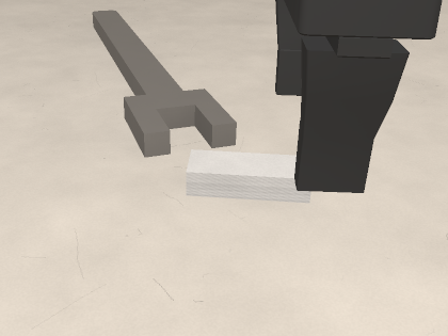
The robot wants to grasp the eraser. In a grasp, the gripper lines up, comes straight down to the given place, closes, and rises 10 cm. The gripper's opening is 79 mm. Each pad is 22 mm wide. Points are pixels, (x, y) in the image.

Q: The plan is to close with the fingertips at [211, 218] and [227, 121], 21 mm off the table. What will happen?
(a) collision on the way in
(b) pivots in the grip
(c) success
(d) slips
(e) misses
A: e
